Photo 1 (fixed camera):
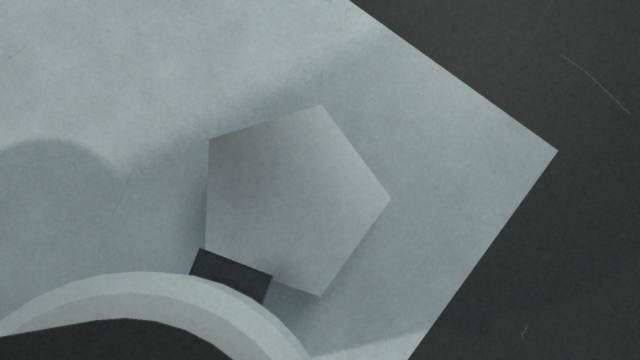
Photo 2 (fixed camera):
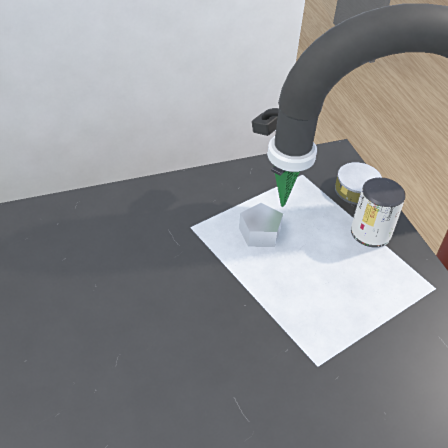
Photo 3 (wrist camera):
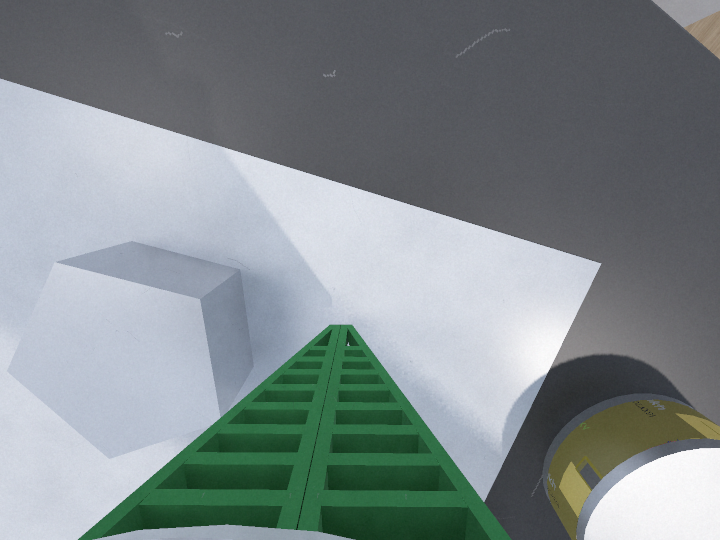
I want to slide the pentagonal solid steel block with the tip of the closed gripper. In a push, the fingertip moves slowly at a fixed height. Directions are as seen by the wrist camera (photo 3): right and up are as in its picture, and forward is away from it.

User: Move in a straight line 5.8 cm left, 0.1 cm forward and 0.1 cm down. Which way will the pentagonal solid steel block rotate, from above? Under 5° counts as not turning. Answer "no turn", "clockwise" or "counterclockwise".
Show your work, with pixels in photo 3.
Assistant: The push goes from (341, 329) to (204, 332).
In photo 3, it goes mostly left.
The center of mass is at (151, 341). Projected to the push's height, it's at (161, 334).
The push's line passes through the center of mass.
Pushing left, through the center of mass, slides it with almost no turn.
Answer: no turn
